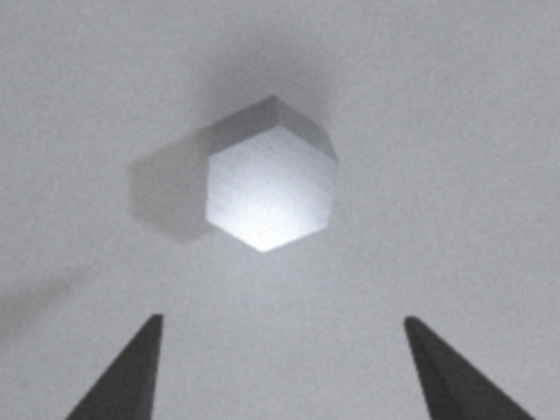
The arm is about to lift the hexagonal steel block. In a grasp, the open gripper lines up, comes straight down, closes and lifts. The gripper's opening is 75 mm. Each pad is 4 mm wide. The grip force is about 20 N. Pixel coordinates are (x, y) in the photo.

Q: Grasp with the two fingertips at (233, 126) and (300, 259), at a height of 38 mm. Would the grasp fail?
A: Yes.
